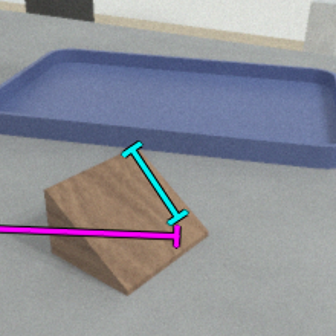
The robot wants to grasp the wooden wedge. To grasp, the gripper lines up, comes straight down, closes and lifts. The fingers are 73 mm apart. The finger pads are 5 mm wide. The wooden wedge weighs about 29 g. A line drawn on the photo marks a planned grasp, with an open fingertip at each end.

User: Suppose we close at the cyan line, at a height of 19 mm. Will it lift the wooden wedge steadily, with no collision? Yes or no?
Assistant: No
